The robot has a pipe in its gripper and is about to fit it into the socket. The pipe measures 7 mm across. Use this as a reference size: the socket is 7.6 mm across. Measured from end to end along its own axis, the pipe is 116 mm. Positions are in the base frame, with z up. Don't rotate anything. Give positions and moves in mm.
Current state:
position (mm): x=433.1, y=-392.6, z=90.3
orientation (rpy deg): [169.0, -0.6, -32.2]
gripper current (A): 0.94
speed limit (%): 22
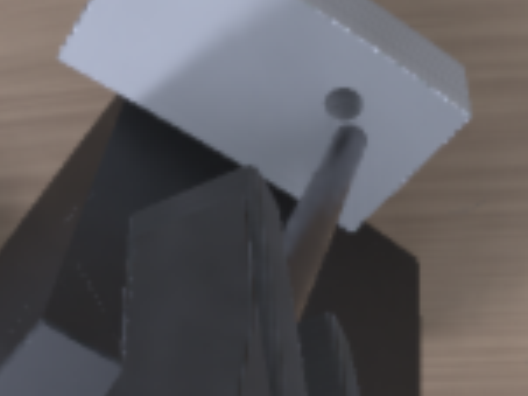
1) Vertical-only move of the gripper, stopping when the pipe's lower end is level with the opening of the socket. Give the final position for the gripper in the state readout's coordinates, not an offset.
x=433.1, y=-392.6, z=89.0
